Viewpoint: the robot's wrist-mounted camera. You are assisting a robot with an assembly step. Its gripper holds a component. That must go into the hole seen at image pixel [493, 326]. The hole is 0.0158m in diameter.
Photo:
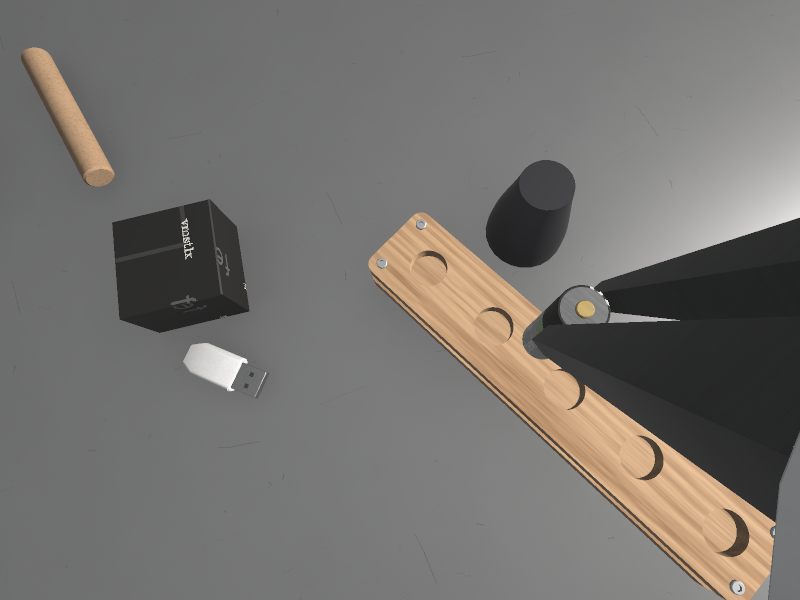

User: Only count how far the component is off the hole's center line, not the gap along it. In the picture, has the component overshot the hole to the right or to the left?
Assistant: It has overshot to the right.
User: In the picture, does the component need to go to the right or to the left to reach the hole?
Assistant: It needs to go to the left.
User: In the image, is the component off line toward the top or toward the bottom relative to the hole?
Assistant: Toward the bottom
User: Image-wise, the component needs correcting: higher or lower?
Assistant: Higher
